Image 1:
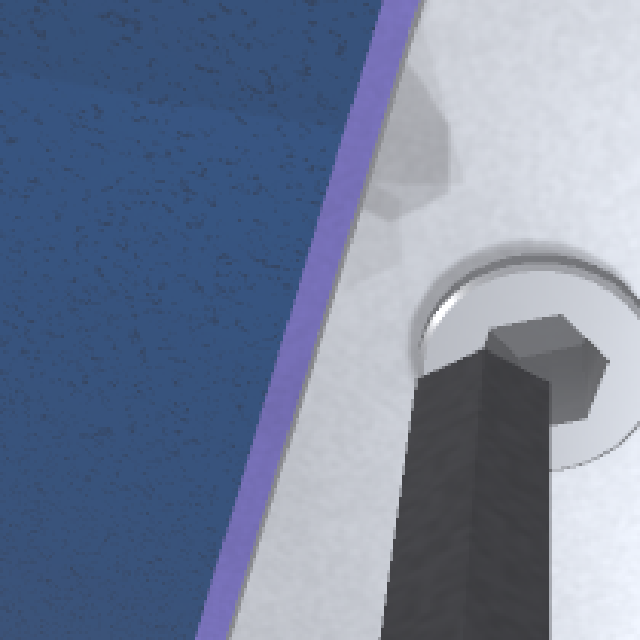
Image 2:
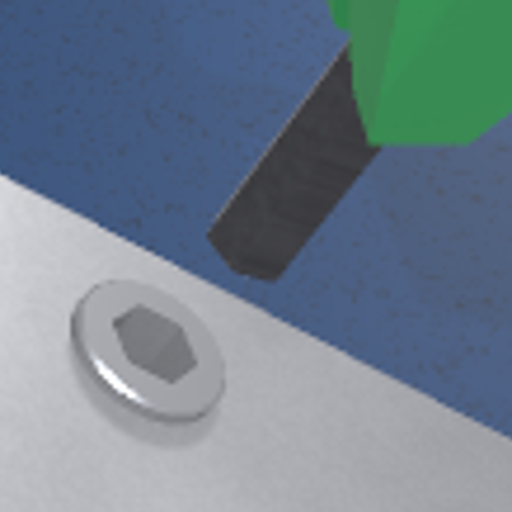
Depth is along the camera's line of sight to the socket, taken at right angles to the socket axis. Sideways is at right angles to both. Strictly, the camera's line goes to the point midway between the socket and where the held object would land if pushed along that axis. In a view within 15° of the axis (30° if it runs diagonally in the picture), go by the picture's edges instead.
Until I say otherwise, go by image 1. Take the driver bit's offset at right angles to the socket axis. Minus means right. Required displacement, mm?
-3.4 mm
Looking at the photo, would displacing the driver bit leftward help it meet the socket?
No
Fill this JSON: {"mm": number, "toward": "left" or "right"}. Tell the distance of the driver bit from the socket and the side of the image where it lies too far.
{"mm": 3.4, "toward": "left"}
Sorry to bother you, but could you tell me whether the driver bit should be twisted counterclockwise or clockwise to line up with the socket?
Clockwise
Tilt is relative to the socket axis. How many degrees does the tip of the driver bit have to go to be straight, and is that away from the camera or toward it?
2°, away from the camera
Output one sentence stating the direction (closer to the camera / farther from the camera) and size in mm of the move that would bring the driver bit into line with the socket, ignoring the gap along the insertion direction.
Move it 3.6 mm farther from the camera.
